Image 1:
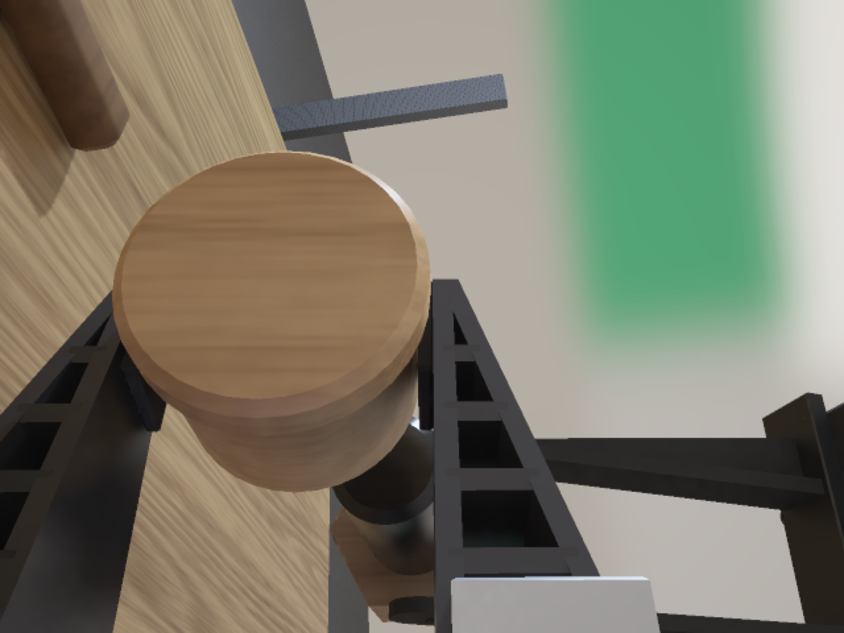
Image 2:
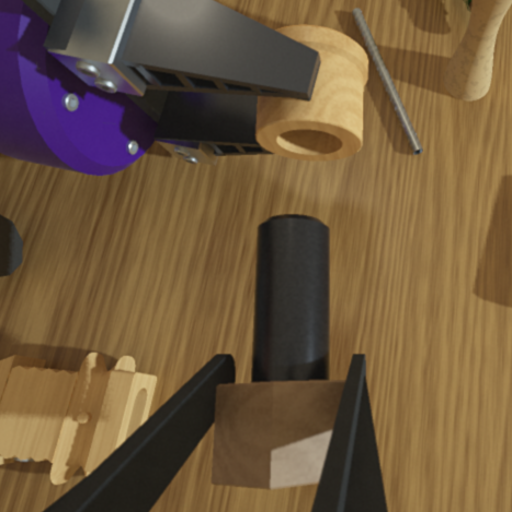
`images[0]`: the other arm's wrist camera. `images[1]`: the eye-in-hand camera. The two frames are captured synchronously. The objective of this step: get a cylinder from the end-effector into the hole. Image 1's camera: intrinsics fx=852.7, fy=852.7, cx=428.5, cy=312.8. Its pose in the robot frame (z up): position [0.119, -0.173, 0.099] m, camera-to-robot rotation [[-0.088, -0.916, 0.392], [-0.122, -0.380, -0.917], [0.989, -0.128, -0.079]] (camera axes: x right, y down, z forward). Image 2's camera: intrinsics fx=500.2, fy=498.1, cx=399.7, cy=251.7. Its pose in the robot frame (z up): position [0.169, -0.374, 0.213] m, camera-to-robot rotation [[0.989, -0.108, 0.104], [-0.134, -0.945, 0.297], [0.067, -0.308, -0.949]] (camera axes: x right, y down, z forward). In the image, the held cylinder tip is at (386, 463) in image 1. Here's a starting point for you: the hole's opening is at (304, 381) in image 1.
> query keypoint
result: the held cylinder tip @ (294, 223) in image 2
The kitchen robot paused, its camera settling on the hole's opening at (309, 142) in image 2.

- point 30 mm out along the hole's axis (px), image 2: (306, 233)
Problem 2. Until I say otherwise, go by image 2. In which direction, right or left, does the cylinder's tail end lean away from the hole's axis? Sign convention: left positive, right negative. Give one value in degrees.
-1
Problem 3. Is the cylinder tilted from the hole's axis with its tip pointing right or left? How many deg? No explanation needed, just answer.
left, 1°
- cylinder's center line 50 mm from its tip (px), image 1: (415, 533)
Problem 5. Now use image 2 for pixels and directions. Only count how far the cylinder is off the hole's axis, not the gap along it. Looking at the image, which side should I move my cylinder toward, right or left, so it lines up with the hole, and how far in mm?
Right, 4 mm
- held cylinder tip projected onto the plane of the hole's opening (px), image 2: (298, 128)
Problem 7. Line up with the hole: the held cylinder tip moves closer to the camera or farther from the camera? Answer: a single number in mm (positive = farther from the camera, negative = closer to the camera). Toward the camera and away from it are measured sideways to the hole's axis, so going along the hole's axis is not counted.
10
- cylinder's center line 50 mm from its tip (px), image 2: (290, 402)
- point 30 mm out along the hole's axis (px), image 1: (325, 455)
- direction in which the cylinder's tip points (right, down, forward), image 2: [-0.04, -0.96, 0.26]
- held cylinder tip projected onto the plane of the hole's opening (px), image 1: (377, 391)
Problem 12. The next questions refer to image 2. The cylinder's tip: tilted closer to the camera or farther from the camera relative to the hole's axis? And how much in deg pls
farther, 5°
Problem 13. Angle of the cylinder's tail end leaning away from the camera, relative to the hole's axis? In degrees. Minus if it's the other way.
-5
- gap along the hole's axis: 29 mm
